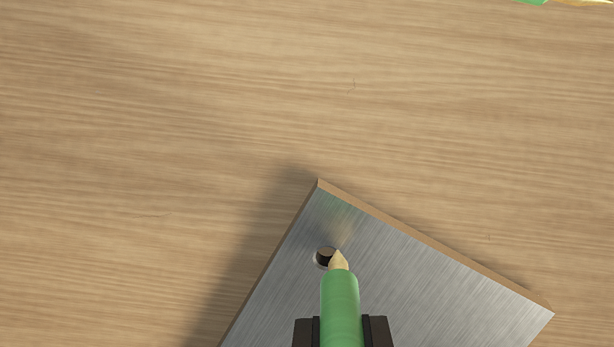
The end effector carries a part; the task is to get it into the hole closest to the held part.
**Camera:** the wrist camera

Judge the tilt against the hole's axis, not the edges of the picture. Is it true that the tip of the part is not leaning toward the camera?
No
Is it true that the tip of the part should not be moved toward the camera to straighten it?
Yes
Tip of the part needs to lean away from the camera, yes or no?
Yes
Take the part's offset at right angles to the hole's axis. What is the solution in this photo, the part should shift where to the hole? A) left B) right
A
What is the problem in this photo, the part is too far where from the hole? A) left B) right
B
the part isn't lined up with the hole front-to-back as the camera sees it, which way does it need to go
back, away from the camera
